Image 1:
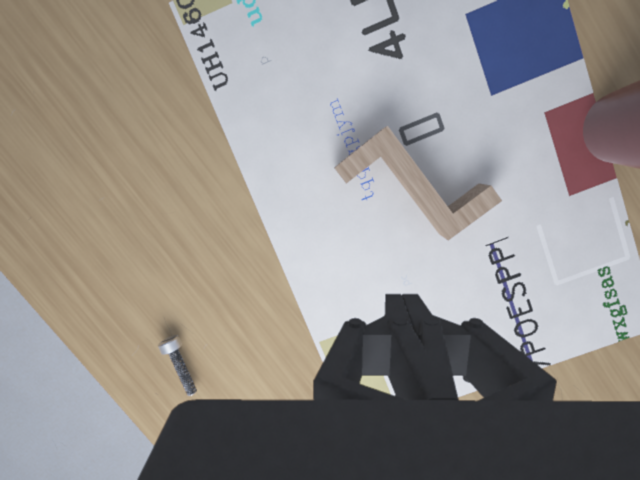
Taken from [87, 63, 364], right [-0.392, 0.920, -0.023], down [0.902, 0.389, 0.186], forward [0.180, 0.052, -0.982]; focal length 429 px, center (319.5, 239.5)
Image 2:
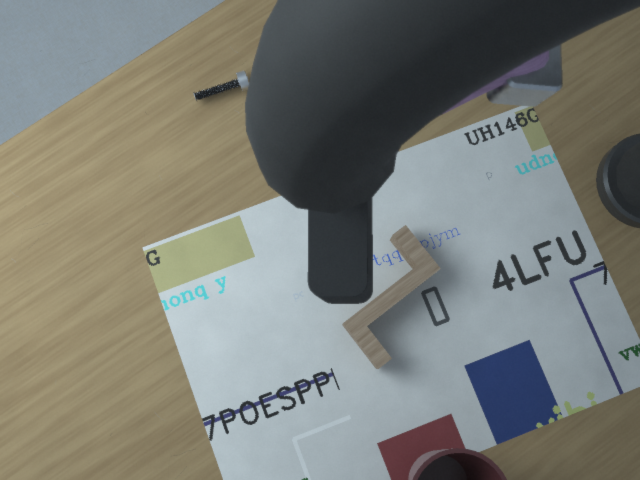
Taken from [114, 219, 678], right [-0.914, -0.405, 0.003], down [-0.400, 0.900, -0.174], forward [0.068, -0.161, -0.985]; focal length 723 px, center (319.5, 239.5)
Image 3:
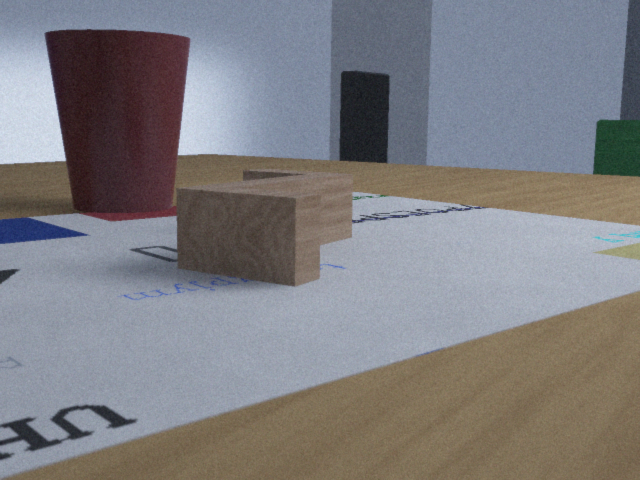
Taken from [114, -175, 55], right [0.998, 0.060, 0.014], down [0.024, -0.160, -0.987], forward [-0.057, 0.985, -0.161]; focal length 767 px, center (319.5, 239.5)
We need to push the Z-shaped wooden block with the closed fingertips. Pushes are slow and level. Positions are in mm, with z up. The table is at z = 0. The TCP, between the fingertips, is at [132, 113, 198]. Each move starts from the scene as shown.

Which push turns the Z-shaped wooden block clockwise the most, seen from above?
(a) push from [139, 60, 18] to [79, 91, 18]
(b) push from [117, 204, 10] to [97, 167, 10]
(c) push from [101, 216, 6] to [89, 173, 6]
(a)
